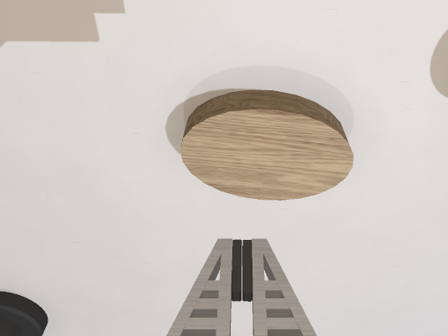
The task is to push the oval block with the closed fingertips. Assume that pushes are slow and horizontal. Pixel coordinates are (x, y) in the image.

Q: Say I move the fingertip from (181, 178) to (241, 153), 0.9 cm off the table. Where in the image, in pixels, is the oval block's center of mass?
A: (266, 147)

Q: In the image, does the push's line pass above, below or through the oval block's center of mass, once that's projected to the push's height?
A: Through it

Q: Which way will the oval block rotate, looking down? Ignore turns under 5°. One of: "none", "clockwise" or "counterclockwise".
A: none
